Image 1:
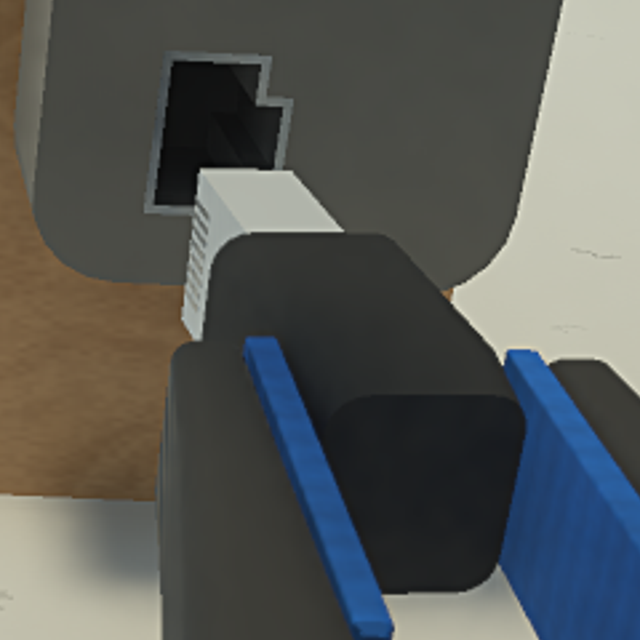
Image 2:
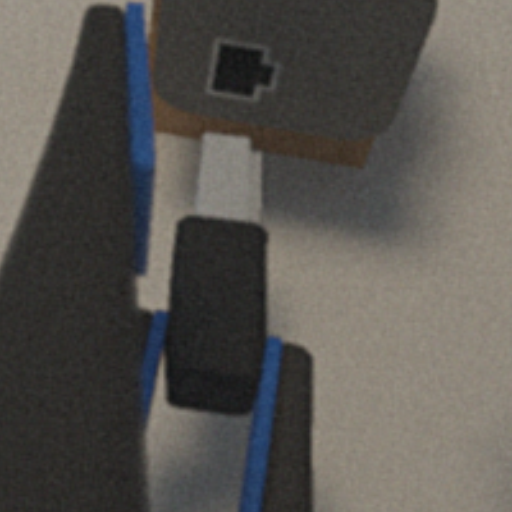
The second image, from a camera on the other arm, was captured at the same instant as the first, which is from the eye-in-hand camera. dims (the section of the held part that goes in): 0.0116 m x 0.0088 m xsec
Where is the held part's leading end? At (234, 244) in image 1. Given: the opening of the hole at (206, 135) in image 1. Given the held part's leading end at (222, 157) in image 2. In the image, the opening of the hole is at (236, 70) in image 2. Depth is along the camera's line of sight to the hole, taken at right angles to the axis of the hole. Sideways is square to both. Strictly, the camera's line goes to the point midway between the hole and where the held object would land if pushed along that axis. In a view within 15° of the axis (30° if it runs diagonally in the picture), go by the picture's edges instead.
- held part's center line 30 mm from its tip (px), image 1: (370, 436)
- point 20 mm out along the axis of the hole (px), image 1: (258, 228)
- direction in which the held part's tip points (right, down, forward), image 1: [-0.08, -0.42, 0.90]
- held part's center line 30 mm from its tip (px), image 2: (214, 341)
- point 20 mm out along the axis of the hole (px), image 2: (223, 173)
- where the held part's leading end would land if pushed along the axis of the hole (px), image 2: (232, 83)
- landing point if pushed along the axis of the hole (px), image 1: (198, 175)

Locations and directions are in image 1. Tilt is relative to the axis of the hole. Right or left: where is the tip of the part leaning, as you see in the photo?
left

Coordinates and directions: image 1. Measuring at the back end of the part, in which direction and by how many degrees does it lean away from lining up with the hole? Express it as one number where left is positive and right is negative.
-3°

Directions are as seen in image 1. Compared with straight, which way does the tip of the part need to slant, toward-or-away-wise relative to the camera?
Away from the camera

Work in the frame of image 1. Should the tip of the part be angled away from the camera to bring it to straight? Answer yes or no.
yes

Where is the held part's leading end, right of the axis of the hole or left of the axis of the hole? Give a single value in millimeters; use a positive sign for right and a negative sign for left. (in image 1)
-2.0

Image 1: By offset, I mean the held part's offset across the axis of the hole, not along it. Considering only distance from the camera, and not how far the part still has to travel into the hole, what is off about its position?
It is too far from the camera
